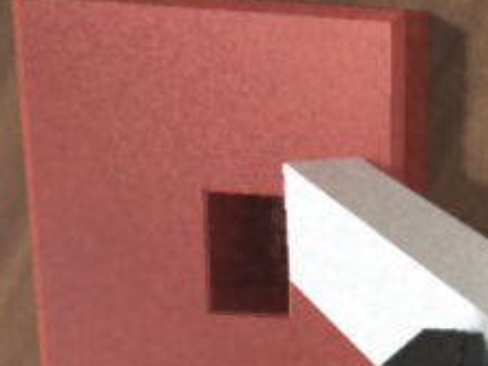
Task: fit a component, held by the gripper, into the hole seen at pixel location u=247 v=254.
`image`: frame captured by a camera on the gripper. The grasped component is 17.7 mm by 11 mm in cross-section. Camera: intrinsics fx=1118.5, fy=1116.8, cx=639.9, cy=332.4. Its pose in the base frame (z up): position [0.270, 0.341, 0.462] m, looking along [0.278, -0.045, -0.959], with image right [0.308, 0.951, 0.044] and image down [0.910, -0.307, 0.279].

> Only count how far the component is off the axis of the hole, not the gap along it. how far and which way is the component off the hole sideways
12.9 mm right
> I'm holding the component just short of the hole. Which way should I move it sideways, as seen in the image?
Left.
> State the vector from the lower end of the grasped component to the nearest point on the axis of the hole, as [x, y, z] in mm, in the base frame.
[2.4, -14.4, 0.0]
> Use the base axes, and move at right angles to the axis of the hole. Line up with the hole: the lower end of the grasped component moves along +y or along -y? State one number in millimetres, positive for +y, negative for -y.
-14.4
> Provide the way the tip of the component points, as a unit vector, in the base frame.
[-0.27, -0.45, -0.85]
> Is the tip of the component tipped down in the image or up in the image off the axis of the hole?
Up
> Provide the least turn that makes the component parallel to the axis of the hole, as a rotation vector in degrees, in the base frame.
[27, -16, 0]
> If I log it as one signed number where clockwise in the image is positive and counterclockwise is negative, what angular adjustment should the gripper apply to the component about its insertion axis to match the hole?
3°
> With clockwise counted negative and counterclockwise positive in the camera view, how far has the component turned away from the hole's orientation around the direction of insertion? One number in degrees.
+3°
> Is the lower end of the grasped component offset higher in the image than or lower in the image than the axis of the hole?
Higher
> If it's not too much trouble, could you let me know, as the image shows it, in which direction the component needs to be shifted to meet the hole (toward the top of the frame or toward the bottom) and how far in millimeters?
Toward the bottom of the frame, 6.7 mm
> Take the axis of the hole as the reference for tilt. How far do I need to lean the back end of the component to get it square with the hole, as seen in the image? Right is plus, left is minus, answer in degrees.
-31°
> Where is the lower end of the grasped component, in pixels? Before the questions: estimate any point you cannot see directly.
(322, 216)
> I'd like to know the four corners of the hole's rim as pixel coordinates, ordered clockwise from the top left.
(205, 191), (286, 196), (288, 315), (210, 311)
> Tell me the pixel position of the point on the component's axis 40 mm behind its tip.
(431, 304)
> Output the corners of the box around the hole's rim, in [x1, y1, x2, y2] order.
[205, 191, 288, 315]
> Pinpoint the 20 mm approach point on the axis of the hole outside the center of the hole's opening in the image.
(205, 285)
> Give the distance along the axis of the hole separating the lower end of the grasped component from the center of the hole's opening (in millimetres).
4.9 mm
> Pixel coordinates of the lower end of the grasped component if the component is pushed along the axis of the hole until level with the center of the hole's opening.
(329, 211)
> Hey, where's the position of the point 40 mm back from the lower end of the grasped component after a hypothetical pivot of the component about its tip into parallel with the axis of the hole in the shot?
(242, 279)
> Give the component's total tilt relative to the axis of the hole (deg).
32 degrees
